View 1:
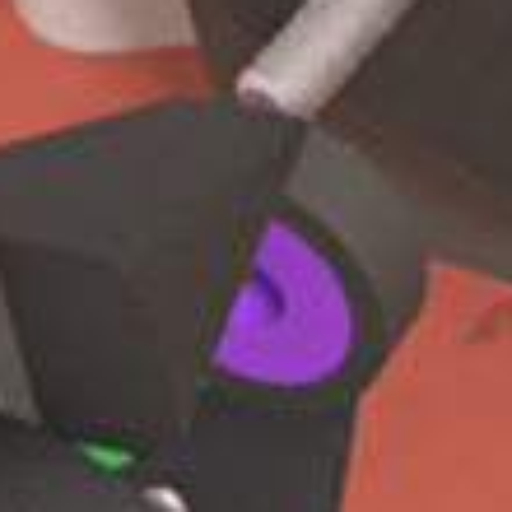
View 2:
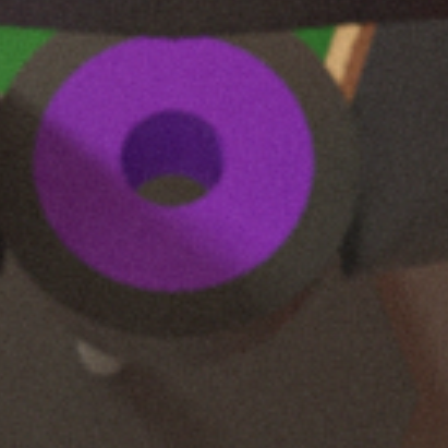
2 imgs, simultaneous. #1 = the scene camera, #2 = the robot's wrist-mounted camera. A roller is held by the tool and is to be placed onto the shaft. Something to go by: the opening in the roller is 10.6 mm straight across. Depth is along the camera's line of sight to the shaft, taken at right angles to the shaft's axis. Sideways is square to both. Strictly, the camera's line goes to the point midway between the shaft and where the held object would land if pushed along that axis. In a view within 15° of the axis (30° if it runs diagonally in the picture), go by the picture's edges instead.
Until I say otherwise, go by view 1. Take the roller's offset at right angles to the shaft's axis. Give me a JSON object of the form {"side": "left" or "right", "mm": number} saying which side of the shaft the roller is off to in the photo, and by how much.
{"side": "right", "mm": 11.6}
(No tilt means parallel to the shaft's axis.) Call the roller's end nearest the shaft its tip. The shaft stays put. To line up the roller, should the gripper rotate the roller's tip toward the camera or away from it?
Rotate the tip 9.2° toward the camera.
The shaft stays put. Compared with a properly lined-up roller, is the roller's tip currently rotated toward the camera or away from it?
The tip is rotated 9.2° away from the camera.
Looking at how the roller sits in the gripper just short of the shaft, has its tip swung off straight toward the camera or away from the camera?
Its tip has swung 9.2° away from the camera.
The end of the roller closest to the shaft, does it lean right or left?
It leans left.
